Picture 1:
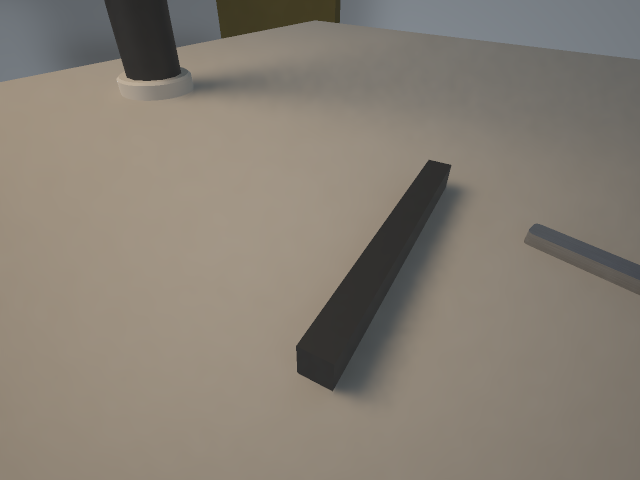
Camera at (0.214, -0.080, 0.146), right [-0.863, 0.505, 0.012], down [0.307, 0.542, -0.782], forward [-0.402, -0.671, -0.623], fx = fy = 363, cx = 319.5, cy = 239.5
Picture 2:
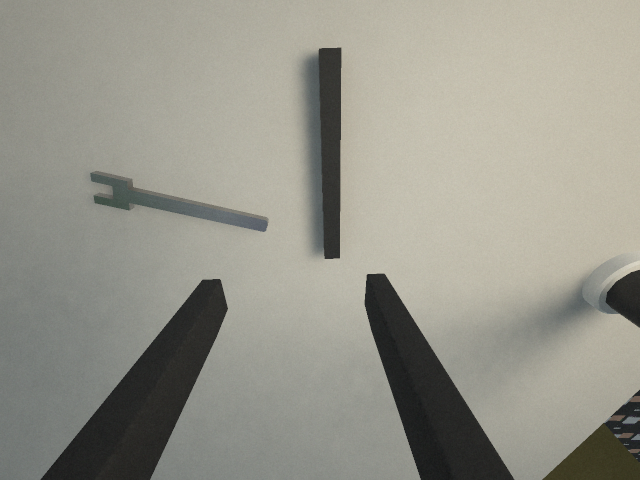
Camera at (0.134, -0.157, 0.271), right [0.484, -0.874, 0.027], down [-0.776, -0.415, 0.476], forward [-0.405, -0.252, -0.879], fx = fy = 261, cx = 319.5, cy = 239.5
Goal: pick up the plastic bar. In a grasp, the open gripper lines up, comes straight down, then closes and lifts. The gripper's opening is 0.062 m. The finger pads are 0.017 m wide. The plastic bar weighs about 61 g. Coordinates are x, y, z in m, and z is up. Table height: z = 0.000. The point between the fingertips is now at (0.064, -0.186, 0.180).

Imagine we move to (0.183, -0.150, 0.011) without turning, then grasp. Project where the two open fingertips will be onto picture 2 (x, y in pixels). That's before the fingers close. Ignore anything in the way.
(294, 32) and (372, 31)

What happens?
The fingers miss it, and close on air.
